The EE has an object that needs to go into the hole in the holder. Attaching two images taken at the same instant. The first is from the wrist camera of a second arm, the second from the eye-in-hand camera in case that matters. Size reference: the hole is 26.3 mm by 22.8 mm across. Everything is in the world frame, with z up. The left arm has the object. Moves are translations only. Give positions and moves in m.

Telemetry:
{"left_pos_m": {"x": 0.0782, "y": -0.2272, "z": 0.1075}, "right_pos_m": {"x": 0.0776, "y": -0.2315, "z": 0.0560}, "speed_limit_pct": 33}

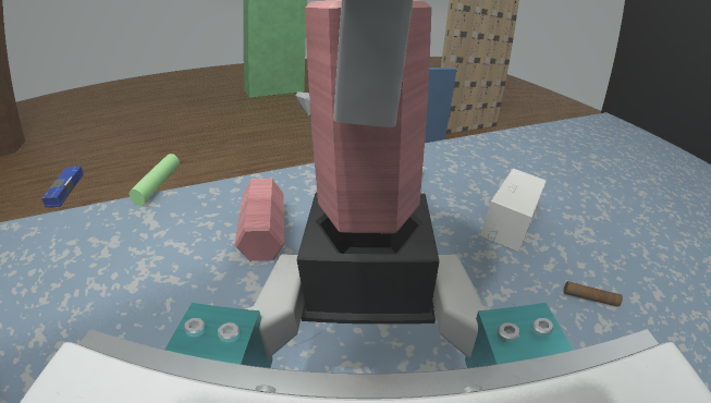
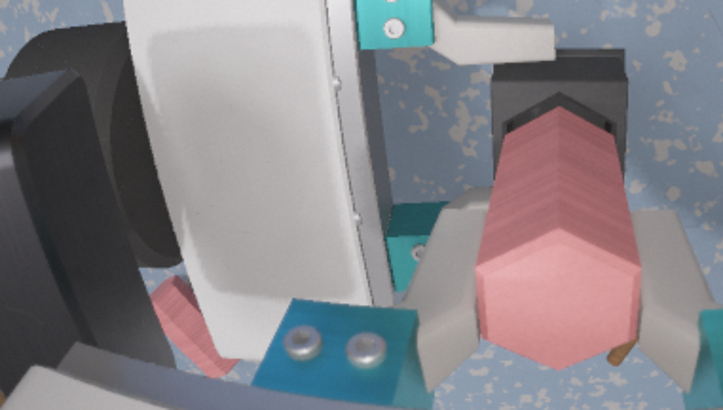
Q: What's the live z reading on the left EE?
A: 0.1075 m
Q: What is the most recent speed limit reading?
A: 33%
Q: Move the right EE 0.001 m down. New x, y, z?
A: {"x": 0.0776, "y": -0.2315, "z": 0.0550}
